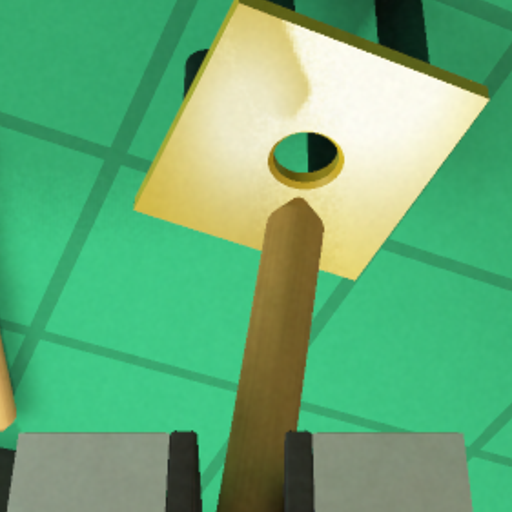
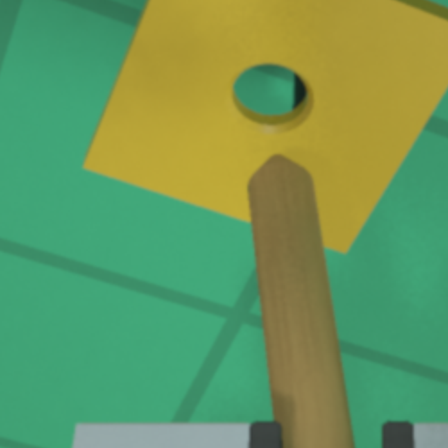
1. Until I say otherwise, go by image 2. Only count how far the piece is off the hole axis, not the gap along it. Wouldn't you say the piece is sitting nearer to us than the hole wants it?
No
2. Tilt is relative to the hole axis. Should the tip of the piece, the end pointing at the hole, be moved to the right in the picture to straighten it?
Yes
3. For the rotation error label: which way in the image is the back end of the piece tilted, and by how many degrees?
Right, 7°
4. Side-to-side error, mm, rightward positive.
0.9 mm
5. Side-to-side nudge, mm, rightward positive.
-0.9 mm
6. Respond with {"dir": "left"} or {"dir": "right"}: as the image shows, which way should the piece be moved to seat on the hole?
{"dir": "left"}
